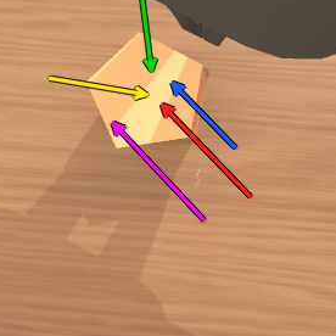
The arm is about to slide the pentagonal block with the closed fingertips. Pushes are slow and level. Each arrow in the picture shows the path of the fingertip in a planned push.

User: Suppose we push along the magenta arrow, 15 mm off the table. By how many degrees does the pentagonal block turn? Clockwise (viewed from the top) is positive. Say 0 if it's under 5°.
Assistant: 39
